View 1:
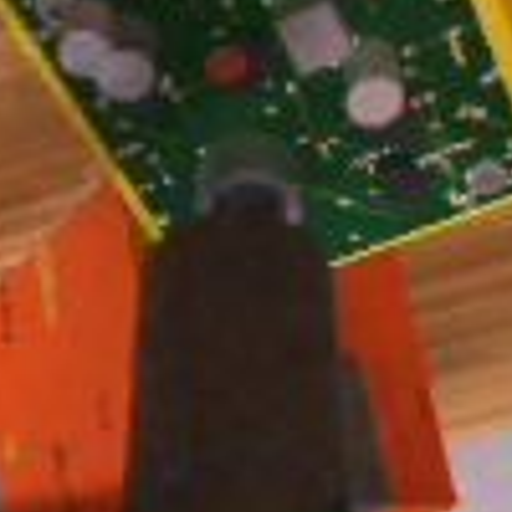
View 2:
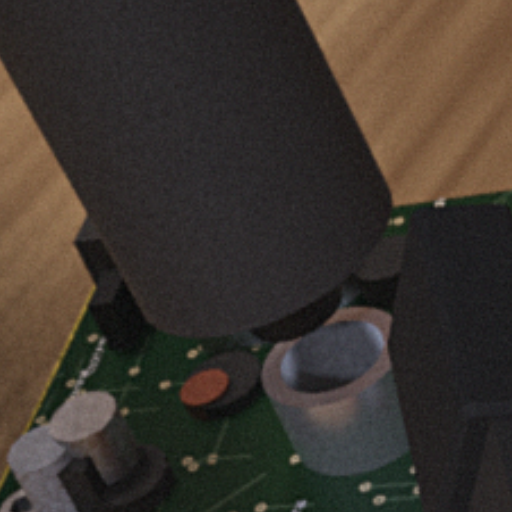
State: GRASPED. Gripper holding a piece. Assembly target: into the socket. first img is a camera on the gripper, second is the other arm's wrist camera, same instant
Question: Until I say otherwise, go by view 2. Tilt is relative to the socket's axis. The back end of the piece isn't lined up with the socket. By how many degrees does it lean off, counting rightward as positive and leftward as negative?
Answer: -2°
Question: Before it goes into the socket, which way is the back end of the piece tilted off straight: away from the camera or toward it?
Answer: The back end is tilted 3° away from the camera.
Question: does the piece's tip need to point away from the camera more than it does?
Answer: yes
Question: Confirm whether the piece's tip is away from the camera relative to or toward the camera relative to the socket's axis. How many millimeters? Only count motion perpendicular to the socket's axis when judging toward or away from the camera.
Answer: 2 mm toward
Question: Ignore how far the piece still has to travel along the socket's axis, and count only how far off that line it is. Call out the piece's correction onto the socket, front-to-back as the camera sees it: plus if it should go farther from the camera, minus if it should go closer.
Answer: +2 mm
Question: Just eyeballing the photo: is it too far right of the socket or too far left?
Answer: It's too far left.
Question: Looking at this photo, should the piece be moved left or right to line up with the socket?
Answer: It should be moved right.
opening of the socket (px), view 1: (249, 213)
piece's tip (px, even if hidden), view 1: (235, 254)
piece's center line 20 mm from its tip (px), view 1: (235, 370)
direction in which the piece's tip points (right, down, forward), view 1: [0.01, -0.73, 0.69]
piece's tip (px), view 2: (297, 310)
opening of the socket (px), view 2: (331, 356)
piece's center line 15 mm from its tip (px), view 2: (218, 162)
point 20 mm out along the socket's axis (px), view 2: (242, 164)
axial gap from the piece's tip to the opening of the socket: 6 mm
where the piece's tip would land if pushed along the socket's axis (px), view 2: (325, 371)
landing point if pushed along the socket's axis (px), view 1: (235, 217)
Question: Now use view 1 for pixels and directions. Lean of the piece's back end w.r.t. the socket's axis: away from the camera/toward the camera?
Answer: toward
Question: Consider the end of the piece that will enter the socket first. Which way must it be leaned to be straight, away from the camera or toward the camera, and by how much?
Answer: Toward the camera, 4°
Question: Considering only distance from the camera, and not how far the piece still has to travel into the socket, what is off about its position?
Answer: It is too far from the camera
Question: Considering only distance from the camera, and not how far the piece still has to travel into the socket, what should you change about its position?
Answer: Move it closer to the camera
